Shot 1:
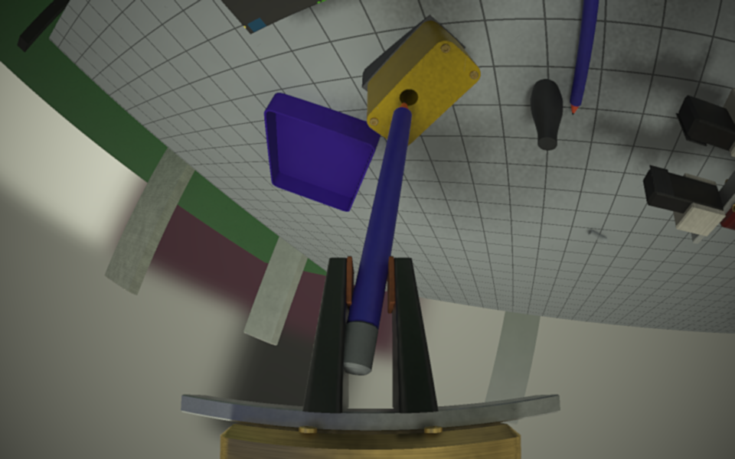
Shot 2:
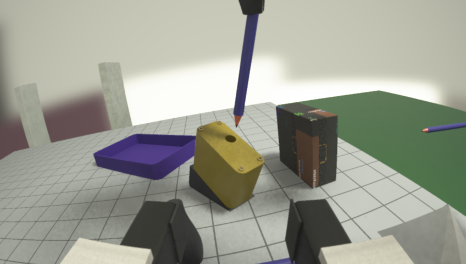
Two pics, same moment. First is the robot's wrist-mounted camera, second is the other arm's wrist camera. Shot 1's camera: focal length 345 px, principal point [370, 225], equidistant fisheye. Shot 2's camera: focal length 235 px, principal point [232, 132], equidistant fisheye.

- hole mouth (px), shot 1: [408, 97]
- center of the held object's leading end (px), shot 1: [404, 102]
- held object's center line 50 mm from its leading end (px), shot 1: [395, 154]
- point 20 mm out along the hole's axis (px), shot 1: [412, 112]
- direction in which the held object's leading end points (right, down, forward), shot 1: [0.16, -0.76, 0.63]
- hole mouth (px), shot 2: [230, 138]
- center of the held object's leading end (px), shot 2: [236, 127]
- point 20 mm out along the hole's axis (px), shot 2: [234, 123]
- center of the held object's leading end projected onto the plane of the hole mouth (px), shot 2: [234, 137]
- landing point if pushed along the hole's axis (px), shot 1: [403, 93]
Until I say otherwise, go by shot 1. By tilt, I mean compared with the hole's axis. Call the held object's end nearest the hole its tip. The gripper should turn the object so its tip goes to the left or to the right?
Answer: So the tip goes to the left.
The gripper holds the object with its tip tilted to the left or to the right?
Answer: The tip is tilted to the right.
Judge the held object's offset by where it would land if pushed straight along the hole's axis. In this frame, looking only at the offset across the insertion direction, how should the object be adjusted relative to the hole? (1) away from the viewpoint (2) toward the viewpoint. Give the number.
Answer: 1
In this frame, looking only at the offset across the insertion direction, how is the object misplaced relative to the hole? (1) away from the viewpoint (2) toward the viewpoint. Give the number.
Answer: 2
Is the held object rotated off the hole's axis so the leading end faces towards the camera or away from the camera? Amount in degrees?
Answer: towards, 2°
